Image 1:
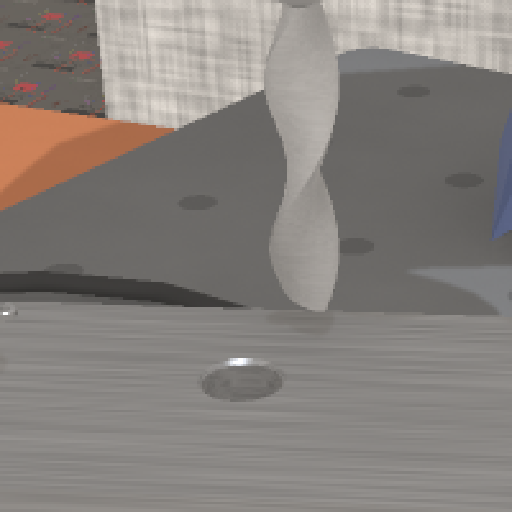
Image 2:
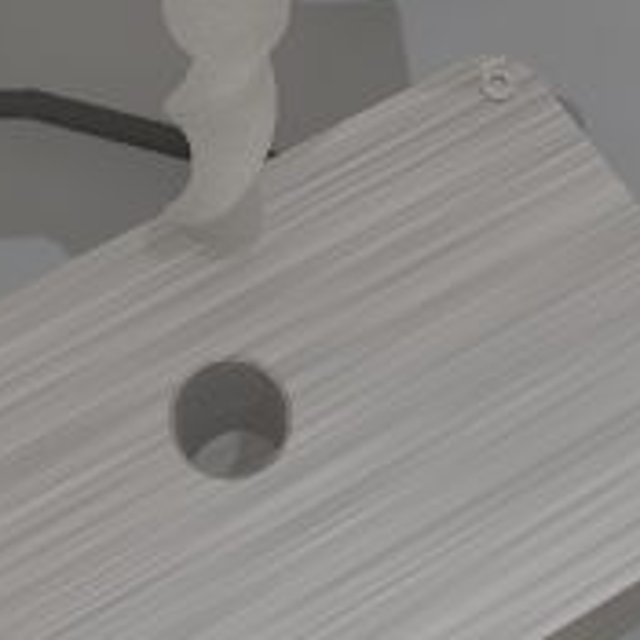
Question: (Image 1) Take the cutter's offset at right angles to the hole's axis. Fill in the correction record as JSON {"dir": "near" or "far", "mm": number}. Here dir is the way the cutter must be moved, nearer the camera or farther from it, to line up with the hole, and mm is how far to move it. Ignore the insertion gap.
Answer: {"dir": "near", "mm": 16.7}

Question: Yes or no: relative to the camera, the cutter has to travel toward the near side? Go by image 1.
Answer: Yes

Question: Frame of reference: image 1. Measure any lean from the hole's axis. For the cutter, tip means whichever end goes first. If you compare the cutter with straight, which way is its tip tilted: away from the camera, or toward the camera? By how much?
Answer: Away from the camera, 7 degrees

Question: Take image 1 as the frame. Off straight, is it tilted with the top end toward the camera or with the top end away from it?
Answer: Top toward

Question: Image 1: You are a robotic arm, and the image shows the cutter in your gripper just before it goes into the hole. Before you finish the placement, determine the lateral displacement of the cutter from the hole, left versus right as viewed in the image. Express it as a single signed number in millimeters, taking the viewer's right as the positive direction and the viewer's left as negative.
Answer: +11.2 mm

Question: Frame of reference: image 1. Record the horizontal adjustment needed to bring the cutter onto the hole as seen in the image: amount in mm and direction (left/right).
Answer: 11.2 mm left
